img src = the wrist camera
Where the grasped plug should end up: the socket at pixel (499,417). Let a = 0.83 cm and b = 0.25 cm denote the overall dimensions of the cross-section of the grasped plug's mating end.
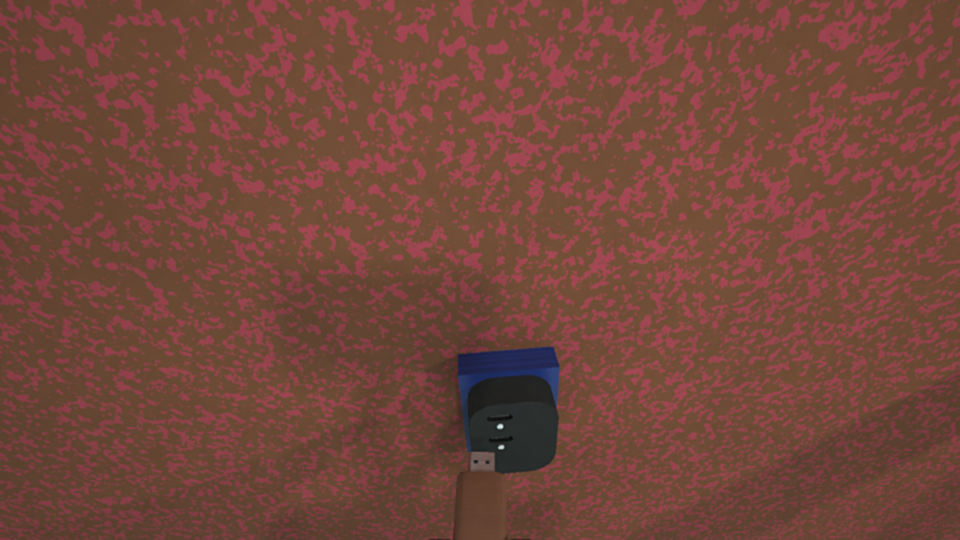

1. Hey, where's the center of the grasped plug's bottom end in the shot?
(481, 453)
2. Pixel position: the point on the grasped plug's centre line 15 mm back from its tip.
(480, 505)
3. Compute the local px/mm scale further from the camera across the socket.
1.8
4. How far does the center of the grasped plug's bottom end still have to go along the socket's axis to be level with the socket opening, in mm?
12.8 mm
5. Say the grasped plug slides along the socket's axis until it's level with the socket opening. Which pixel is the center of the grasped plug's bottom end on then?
(479, 418)
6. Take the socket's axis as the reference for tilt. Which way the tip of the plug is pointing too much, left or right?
It points too much to the right.
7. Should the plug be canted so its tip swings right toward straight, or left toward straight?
Left
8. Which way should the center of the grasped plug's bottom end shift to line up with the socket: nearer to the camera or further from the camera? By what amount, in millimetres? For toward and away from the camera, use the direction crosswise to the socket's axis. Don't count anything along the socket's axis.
further, 0.7 mm
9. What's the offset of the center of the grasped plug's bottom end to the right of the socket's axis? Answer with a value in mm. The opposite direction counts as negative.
-7.1
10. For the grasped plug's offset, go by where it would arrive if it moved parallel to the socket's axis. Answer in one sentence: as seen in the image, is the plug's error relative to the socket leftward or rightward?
Its error is leftward.
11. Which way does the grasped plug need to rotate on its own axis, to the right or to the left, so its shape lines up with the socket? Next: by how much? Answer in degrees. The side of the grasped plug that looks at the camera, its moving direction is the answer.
left, 3 deg
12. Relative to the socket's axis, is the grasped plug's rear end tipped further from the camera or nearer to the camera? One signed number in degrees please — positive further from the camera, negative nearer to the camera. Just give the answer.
8
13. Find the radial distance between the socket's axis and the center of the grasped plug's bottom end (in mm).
7.1 mm
